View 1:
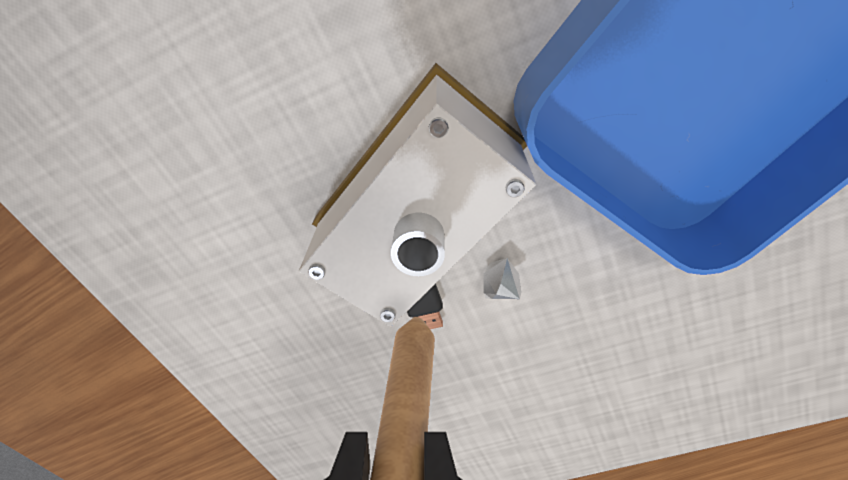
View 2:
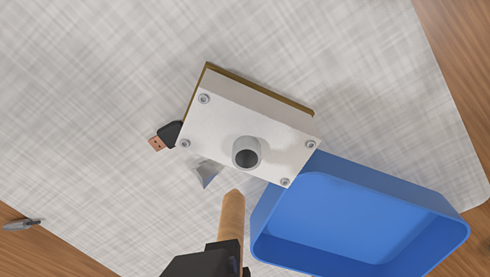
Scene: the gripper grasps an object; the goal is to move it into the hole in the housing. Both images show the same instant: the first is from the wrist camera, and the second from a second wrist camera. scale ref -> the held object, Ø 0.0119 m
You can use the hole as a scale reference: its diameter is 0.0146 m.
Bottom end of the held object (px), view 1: [417, 322]
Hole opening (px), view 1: [417, 254]
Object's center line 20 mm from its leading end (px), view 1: [410, 371]
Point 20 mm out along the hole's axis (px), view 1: [415, 289]
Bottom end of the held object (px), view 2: [234, 191]
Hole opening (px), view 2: [246, 159]
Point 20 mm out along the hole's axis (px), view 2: [246, 179]
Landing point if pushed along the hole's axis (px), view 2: [236, 161]
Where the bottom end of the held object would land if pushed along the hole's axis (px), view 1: [419, 269]
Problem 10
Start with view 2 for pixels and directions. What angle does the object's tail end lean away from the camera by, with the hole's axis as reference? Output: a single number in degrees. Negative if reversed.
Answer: -3
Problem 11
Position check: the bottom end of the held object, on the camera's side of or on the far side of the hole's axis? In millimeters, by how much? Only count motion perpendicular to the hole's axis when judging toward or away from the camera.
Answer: 2.4 mm to the far side
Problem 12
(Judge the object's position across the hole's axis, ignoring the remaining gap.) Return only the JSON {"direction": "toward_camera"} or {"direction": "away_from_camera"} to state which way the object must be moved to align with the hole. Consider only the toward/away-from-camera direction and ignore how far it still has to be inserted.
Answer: {"direction": "toward_camera"}
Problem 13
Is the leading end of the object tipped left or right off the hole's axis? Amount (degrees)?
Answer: 1 degree right
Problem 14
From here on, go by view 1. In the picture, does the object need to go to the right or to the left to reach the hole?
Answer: It needs to go to the left.
